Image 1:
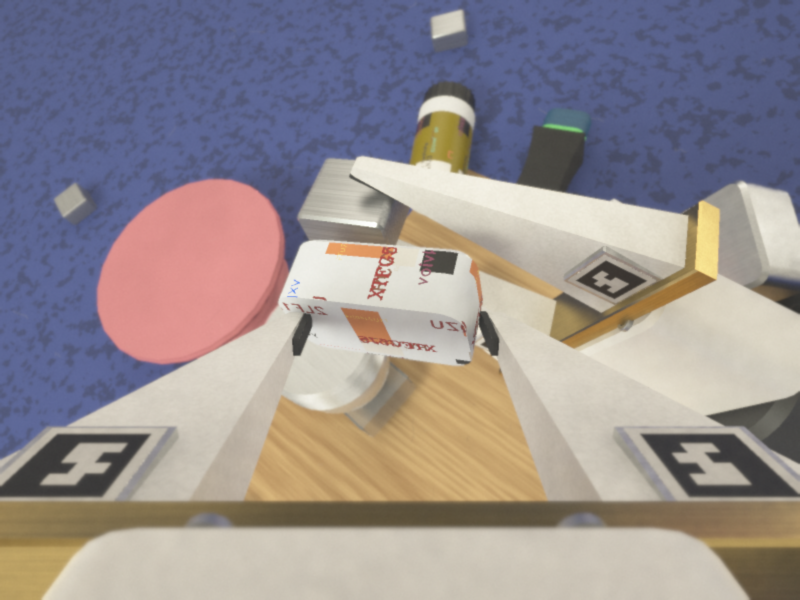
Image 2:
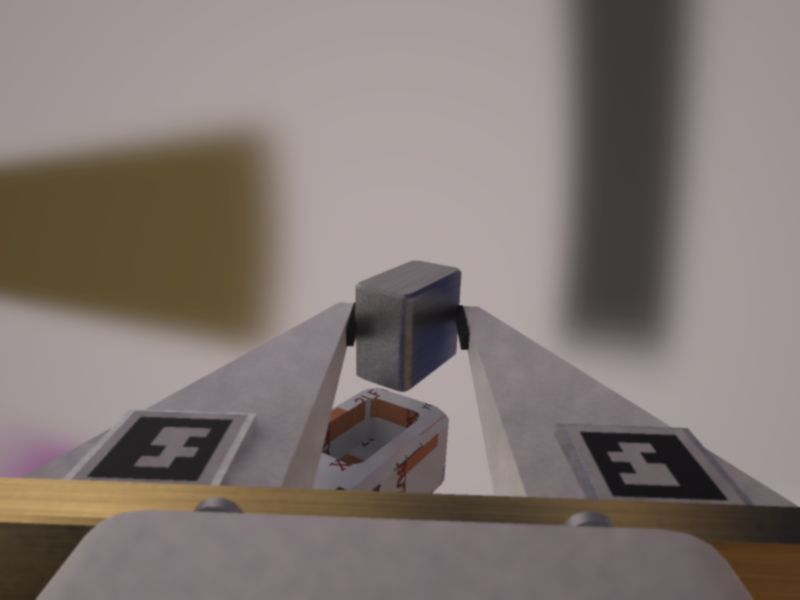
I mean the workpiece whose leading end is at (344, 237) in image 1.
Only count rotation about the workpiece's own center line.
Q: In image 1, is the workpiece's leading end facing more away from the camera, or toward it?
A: Toward
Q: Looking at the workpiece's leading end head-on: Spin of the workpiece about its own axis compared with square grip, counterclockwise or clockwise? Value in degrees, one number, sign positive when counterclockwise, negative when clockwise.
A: 31.0
